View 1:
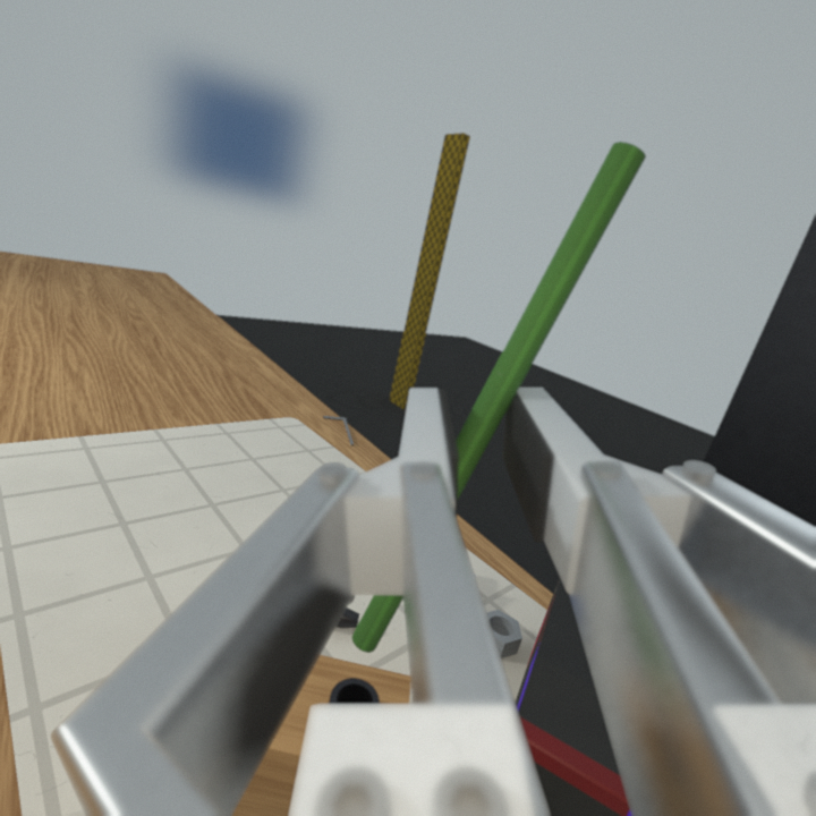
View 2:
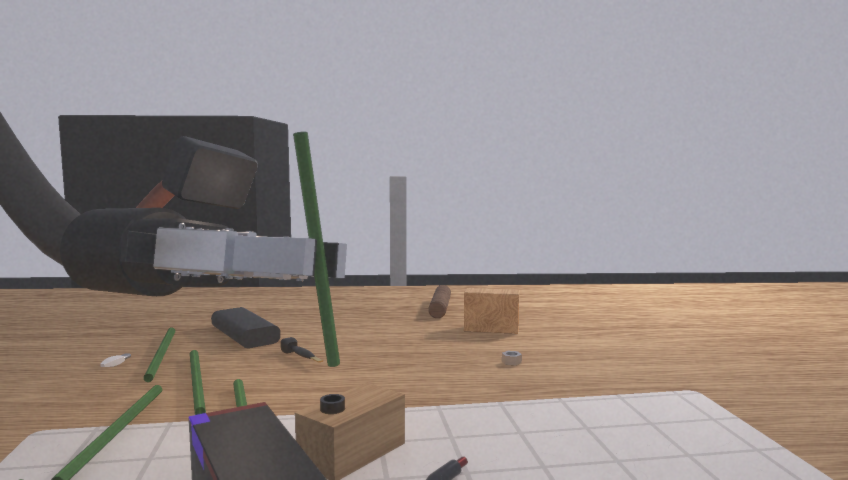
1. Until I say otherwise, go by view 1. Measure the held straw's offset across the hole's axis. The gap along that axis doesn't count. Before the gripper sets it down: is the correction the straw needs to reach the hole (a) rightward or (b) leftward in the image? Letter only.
a
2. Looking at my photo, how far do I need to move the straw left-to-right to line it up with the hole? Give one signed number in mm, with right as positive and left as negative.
+1.2 mm
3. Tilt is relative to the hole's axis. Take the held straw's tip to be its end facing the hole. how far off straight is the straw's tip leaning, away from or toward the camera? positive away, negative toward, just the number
-5.5°
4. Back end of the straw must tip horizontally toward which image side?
Left
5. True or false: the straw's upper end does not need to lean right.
true
